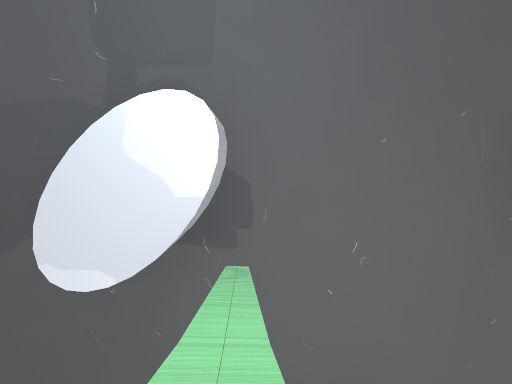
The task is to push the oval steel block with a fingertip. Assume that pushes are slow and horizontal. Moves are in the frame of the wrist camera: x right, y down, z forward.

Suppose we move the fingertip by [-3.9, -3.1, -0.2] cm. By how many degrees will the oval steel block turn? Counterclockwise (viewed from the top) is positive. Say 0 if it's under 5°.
0
